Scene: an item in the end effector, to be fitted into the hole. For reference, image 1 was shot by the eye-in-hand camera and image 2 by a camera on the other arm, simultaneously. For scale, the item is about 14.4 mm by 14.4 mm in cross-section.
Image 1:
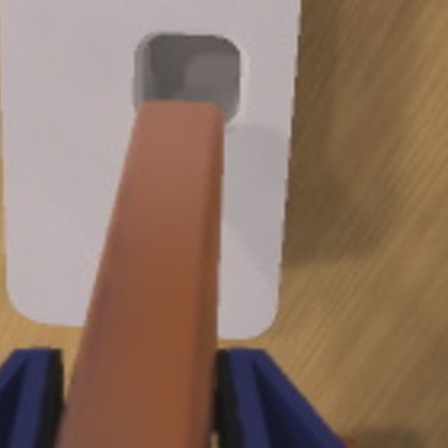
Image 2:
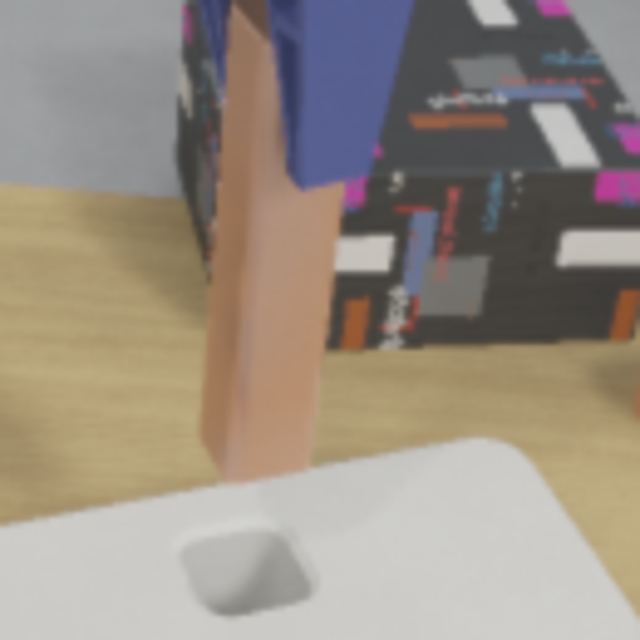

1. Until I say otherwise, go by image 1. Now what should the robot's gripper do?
It's lined up and straight, so push it straight in.
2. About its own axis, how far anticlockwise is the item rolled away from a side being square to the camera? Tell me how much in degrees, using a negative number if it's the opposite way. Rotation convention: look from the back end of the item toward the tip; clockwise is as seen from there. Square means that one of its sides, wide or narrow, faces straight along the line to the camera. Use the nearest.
6
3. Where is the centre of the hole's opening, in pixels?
(190, 83)
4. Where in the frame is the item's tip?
(180, 140)
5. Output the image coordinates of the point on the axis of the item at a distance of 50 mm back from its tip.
(152, 346)
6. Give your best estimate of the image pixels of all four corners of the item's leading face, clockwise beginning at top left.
(136, 98), (225, 102), (223, 181), (136, 177)
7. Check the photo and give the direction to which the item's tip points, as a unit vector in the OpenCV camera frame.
[0.11, -0.32, 0.94]
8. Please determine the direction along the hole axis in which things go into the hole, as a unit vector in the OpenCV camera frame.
[0.11, -0.32, 0.94]
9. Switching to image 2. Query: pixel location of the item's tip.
(254, 450)
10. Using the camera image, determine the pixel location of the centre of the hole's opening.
(245, 565)
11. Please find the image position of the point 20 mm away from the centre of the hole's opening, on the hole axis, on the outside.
(255, 470)
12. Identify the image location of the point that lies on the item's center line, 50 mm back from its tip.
(281, 172)
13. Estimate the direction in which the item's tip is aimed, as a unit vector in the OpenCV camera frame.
[-0.01, 0.72, 0.70]
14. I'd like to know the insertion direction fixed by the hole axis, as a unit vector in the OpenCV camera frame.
[-0.01, 0.72, 0.69]
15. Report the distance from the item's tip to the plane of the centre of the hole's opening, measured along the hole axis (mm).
24.7 mm
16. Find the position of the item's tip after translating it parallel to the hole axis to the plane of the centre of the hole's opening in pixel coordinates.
(241, 568)
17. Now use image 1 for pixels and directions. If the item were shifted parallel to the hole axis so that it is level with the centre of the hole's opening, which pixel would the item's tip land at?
(187, 79)
